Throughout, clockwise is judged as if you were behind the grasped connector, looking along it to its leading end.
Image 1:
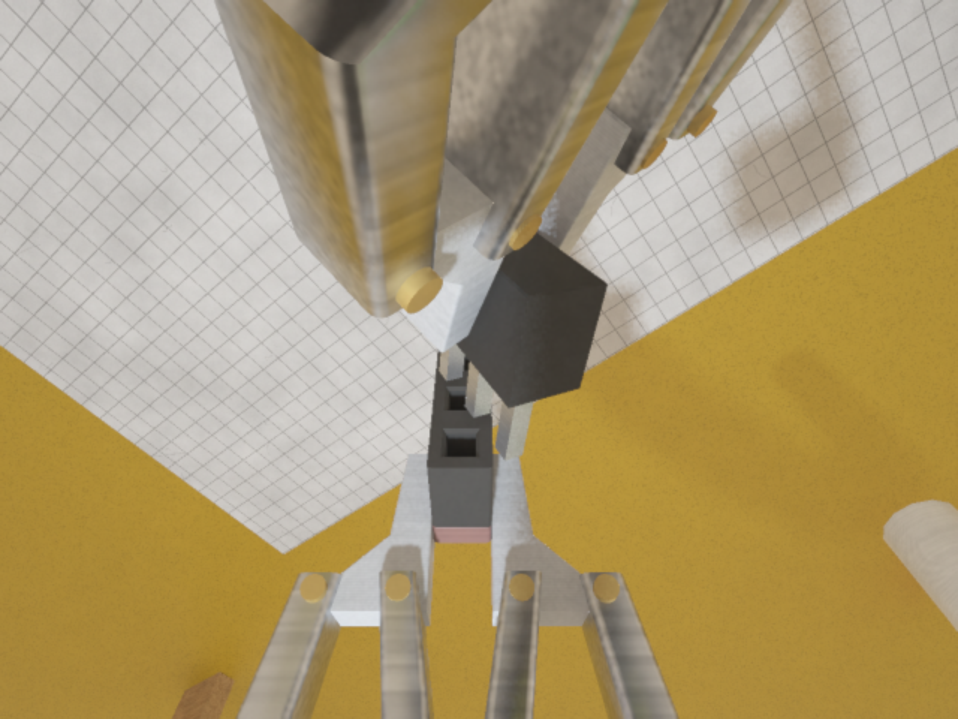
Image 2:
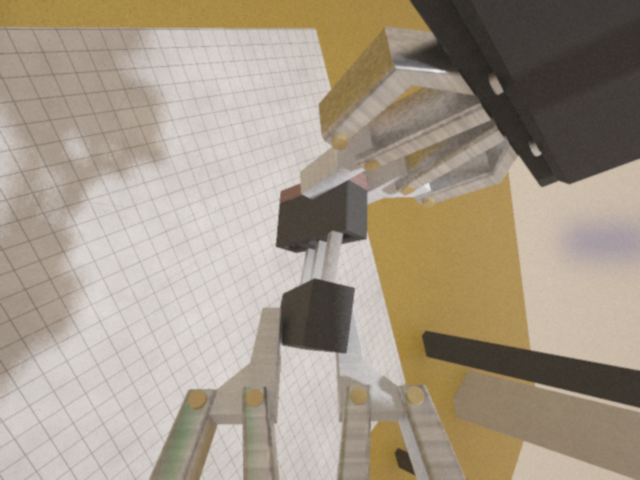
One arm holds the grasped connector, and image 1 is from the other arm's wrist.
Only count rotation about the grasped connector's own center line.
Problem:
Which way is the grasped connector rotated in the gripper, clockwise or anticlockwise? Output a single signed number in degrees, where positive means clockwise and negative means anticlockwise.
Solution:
19.7
